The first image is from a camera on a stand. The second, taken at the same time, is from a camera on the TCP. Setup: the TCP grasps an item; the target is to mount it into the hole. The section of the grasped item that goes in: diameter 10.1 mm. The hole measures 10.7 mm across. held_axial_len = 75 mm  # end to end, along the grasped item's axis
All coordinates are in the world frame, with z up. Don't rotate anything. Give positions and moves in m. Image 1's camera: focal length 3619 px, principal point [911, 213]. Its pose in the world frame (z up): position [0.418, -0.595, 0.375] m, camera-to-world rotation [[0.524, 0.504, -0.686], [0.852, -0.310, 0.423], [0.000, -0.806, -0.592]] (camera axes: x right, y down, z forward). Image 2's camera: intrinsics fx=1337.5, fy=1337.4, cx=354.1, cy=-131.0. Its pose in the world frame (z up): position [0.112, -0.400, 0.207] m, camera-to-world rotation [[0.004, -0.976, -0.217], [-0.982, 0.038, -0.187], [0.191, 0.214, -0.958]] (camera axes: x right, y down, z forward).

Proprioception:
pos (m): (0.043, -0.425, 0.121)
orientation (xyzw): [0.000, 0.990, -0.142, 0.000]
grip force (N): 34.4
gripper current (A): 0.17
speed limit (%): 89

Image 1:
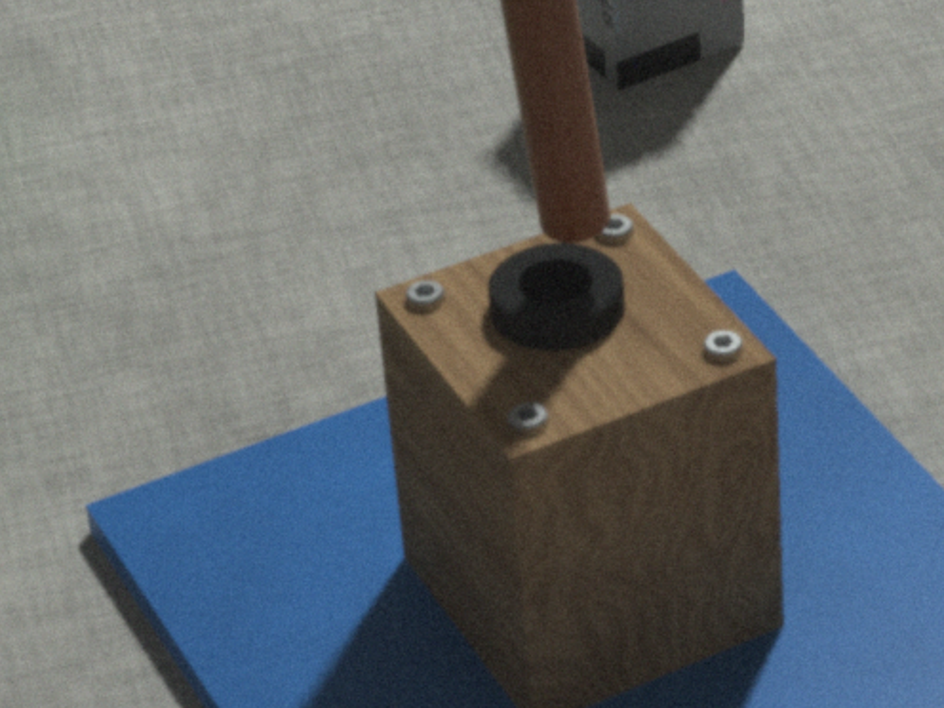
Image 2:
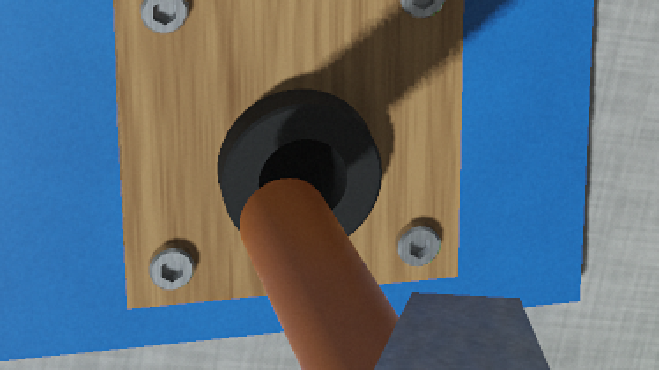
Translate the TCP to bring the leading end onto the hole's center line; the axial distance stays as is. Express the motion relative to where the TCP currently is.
(0.000, -0.004, 0.000)
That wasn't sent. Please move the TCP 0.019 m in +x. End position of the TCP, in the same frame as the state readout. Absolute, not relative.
(0.062, -0.425, 0.121)
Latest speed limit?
89%
